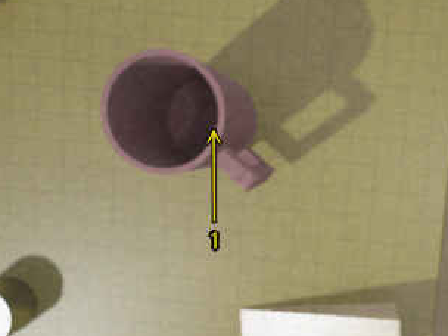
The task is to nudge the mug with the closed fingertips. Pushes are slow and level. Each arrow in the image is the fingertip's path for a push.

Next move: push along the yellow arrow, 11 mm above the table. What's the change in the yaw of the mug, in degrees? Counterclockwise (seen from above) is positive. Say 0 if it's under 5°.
0
